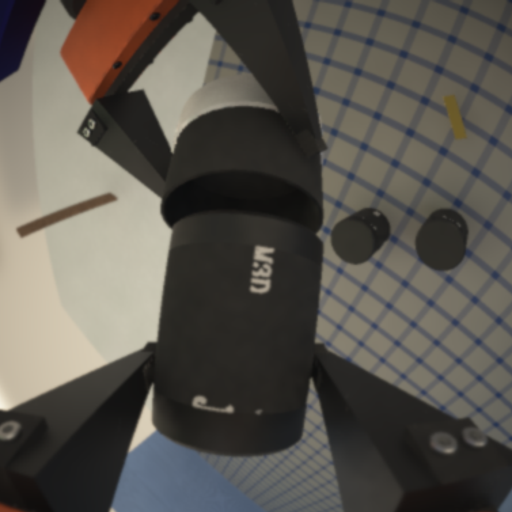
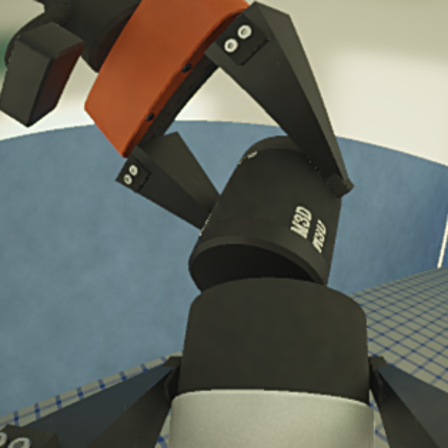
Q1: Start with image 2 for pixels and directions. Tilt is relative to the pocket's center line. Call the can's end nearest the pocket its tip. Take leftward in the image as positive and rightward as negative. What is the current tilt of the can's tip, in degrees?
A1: 10°
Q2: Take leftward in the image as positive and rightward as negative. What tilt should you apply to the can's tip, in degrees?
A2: -10°
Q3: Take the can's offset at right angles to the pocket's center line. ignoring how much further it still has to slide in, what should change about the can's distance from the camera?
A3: make it farther
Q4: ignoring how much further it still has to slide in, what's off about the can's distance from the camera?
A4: it's too close
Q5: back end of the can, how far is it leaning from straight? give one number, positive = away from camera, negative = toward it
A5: +4°
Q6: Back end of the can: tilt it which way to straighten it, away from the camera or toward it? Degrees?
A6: Toward the camera, 4°
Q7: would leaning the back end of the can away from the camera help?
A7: no
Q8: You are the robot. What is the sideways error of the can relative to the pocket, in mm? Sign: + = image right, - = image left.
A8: -10.6 mm
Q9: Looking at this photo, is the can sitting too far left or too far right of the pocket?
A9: It's sitting too far left.
